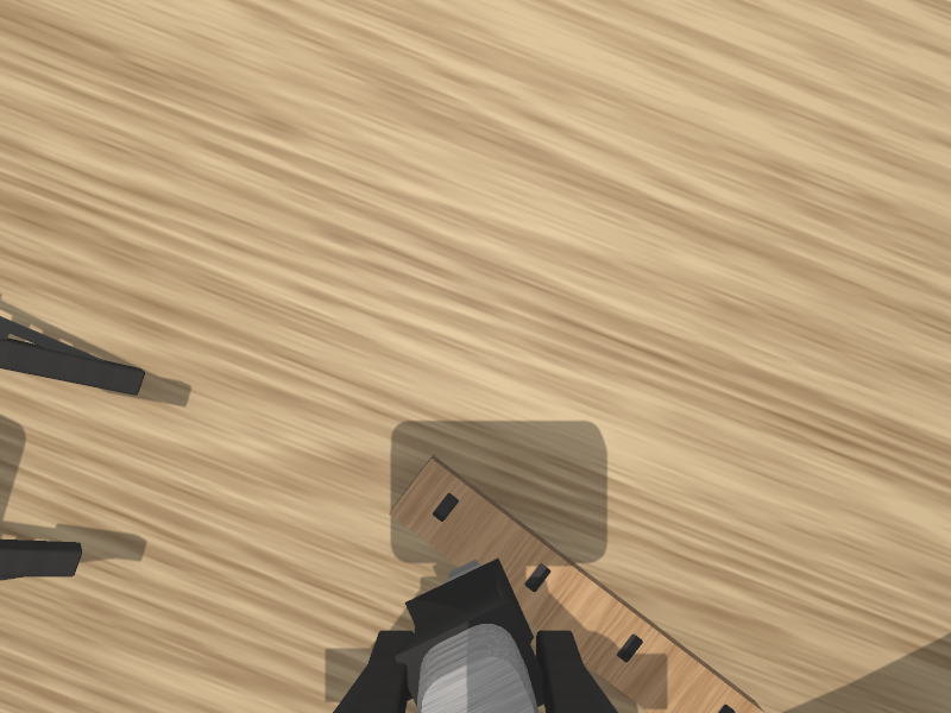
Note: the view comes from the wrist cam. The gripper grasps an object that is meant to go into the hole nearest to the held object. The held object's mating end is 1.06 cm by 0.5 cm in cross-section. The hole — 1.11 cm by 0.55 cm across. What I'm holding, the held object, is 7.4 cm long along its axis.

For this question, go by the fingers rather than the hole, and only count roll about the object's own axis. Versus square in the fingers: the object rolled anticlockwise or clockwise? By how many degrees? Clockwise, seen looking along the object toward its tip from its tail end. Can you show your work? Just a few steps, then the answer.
Across its tip, its midline runs from (451, 578) to (478, 565)
Square in the fingers, that would run from (450, 572) to (480, 571)
So it's rolled about 24° anticlockwise
Answer: 24° anticlockwise

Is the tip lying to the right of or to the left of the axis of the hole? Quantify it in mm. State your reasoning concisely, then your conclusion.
Tip at (465, 572), hole at (445, 507)
Gap along the axis ≈ 32.5 mm
Pushed straight in, it lands at (466, 538)
Its miss has a component of 24.5 px to the right
Scale that way ≈ 2.53 px/mm
Offset = 24.5 / 2.53 = 9.7 mm
Answer: 9.7 mm right

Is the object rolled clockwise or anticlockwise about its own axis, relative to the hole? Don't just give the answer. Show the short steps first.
Across its tip, its midline runs from (451, 578) to (478, 565)
Matched to the hole, that would run from (455, 584) to (474, 559)
So it's rolled about 28° clockwise
Answer: clockwise

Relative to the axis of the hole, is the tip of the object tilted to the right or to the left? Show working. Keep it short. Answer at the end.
Tip at (465, 572)
50 mm back along its center line: (472, 649)
If it were straight, that would be at (461, 657)
The difference has a component of 10.4 px to the right
At about 4.18 px/mm, that's 10.4 / 4.18 = 2.5 mm
Its tail end leans asin(2.5 / 50) = 3° that way, so its tip points to the left
Answer: left

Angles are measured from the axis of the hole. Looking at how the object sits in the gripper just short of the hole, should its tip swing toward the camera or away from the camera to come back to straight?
Its tip should swing 3° toward the camera.

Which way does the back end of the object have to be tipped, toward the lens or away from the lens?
Away from the lens

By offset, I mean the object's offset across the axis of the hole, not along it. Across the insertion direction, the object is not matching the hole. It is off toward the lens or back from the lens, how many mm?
Back from the lens, 11.3 mm.

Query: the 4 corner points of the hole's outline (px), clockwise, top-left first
(448, 492), (459, 500), (442, 522), (431, 514)

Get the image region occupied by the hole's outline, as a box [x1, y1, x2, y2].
[431, 492, 459, 522]
